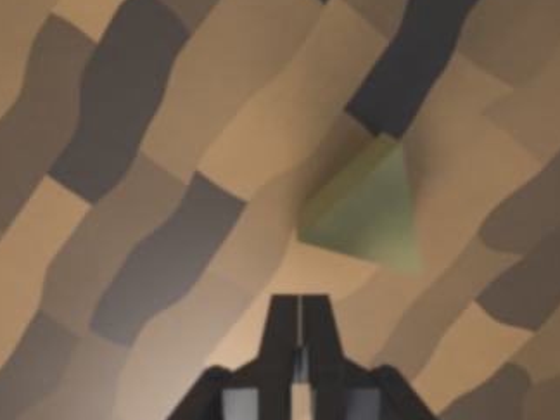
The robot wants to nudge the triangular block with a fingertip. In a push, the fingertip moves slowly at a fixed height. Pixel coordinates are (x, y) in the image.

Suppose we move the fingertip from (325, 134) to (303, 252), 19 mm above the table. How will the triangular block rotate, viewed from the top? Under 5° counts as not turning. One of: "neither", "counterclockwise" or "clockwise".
counterclockwise
